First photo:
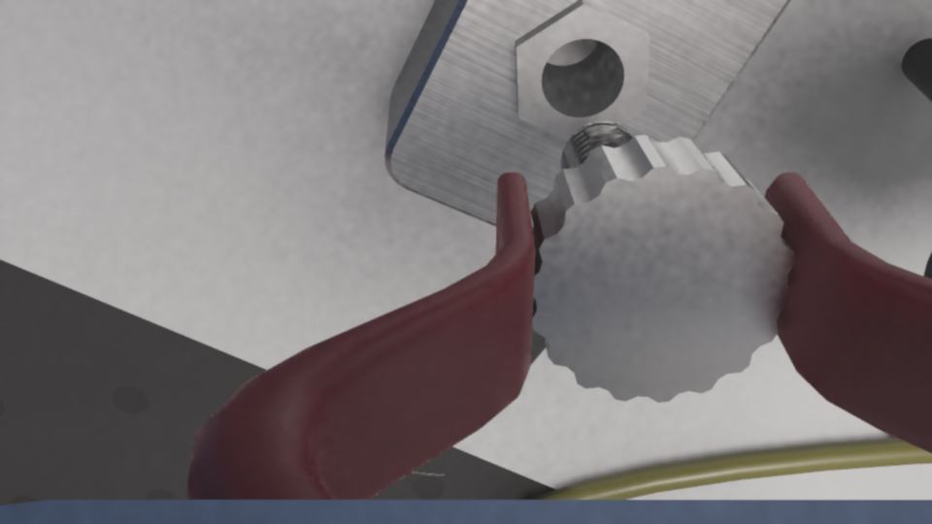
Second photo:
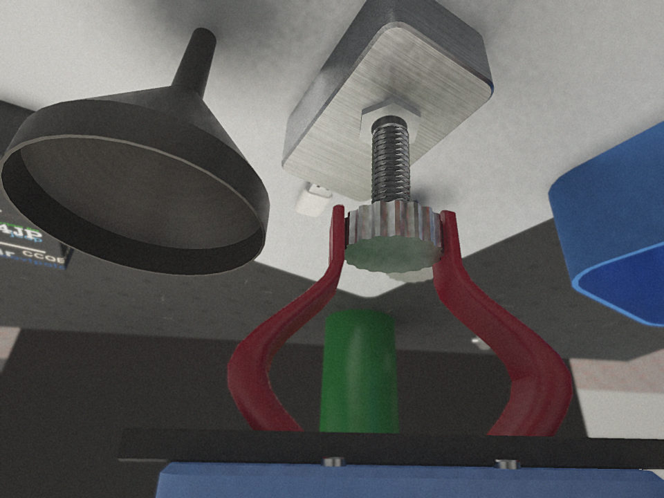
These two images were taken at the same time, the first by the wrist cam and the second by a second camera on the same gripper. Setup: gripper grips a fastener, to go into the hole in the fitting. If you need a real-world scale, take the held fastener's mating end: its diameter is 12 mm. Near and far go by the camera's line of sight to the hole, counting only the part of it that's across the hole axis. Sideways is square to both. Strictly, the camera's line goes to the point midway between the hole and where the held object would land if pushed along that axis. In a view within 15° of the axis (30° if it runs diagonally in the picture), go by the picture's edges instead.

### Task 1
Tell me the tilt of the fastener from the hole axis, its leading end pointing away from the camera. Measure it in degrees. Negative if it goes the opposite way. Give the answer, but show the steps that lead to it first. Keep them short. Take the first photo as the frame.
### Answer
If it were straight, the fastener would be seen about 28° from end-on
It's seen about 22° from end-on
Its back end leans 28 - 22 = 6° closer to the camera, so its leading end points farther from the camera
Answer: 6
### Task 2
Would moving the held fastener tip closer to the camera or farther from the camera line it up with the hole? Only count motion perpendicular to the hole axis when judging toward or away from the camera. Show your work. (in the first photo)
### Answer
The first photo: leading end at (599, 158), hole at (582, 79)
The second photo: leading end at (390, 134), hole at (389, 129)
Let g be the gap along the axis, d the offset away from the first photo's camera, and s the offset to the right in the first photo
s ≈ -1.6 mm
In the first photo it looks 11.8 mm out along the axis: 0.4 g + 0.92 d + 0.01 s = 11.8
In the second photo it looks 1.6 mm out along the axis: 0.7 g - 0.71 d + 0.11 s = 1.6
Solving: g = 10.8 mm, d = 8.1 mm
Answer: closer
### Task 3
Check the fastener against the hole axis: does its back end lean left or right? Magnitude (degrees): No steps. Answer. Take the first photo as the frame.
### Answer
2 degrees right
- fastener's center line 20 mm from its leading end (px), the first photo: (623, 210)
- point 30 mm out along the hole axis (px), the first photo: (615, 167)
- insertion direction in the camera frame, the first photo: [-0.03, -0.54, 0.84]
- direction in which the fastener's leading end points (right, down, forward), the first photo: [-0.03, -0.44, 0.90]
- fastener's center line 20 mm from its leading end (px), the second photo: (390, 187)
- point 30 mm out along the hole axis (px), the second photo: (391, 197)
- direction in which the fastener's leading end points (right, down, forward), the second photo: [0.05, -0.92, 0.39]
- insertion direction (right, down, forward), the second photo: [0.04, -0.87, 0.49]
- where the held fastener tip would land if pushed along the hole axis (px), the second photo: (389, 110)
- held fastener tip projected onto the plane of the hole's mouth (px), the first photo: (589, 127)
